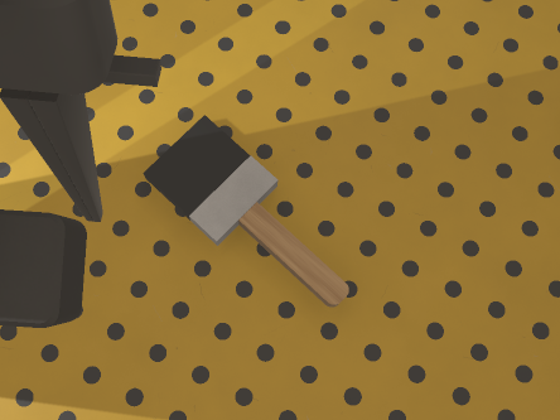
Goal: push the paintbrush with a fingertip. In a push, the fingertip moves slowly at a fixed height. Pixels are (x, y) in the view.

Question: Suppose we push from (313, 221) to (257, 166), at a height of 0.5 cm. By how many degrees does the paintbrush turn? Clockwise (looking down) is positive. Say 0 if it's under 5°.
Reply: -19
